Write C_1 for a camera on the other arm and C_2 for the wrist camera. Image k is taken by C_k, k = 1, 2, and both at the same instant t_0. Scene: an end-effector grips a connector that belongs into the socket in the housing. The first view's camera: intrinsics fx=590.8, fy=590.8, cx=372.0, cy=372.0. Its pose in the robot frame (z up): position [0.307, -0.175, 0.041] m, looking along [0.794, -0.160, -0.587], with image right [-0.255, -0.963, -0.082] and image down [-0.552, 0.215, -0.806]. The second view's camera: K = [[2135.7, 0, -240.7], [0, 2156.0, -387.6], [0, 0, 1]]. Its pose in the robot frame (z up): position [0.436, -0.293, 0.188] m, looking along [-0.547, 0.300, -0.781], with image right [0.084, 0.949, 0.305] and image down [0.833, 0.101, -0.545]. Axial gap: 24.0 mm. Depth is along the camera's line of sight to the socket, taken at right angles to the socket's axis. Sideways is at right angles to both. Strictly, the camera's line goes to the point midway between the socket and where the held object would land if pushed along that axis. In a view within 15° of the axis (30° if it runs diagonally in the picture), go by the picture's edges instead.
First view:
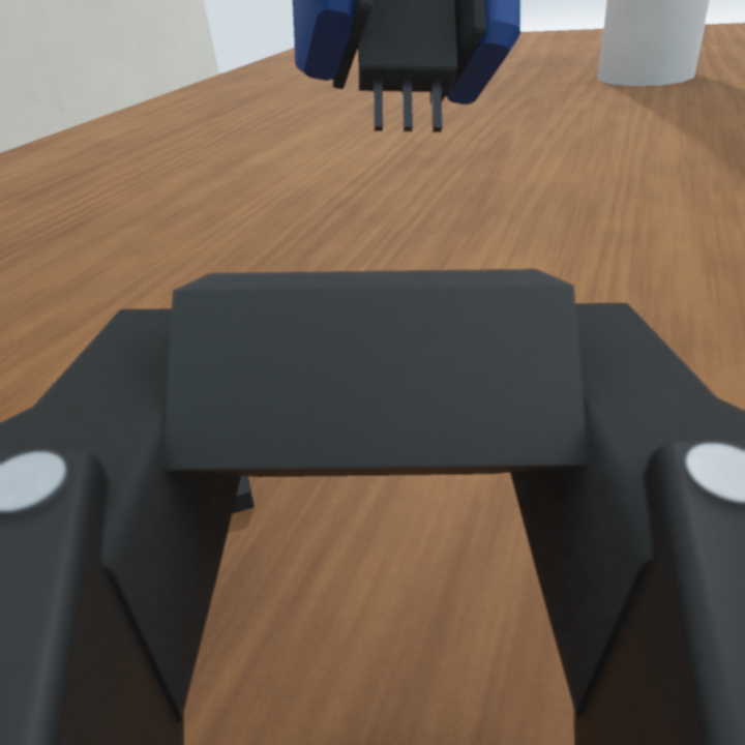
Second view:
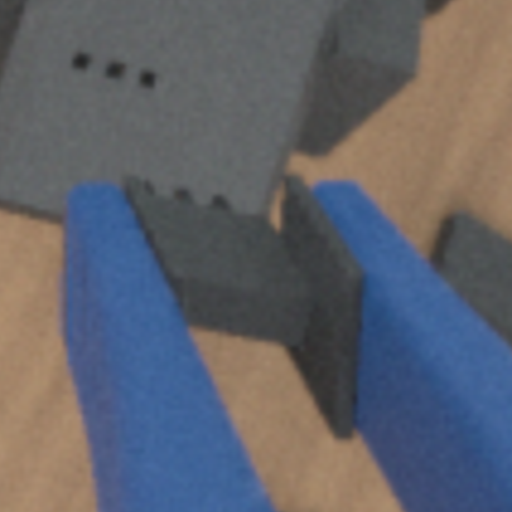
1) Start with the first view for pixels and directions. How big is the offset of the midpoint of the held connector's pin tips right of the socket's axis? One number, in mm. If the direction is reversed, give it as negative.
-1
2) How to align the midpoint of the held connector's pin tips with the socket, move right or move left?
Right
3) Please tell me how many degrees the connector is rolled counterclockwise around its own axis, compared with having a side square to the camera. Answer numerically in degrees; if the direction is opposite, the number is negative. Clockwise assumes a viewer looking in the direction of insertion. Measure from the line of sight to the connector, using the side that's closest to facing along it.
+6.9
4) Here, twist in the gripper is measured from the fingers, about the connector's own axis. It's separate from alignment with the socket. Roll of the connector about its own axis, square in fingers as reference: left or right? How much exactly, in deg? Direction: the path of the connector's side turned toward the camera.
Left, 12.9°
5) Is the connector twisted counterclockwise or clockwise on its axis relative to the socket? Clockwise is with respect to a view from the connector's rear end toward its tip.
Counterclockwise
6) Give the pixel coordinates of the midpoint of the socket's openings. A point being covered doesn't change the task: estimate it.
(423, 323)
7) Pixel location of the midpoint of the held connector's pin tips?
(408, 129)
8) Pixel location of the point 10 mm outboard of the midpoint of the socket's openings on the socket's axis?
(421, 236)
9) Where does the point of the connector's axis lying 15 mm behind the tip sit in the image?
(405, 19)
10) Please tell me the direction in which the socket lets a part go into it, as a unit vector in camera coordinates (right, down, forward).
[0.01, 0.98, -0.19]
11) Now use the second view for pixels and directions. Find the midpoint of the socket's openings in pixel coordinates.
(115, 71)
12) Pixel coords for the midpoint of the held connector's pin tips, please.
(180, 193)
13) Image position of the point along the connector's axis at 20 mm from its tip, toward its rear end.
(241, 308)
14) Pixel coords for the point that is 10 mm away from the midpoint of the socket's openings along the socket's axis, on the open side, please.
(137, 113)
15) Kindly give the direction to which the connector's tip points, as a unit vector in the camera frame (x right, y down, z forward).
[-0.05, -0.19, 0.98]
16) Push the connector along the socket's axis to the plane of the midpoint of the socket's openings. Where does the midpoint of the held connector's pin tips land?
(122, 84)
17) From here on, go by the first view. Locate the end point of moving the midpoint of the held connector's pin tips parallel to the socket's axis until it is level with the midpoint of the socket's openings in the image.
(413, 325)
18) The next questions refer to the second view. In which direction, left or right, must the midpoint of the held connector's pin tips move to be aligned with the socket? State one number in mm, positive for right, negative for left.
0
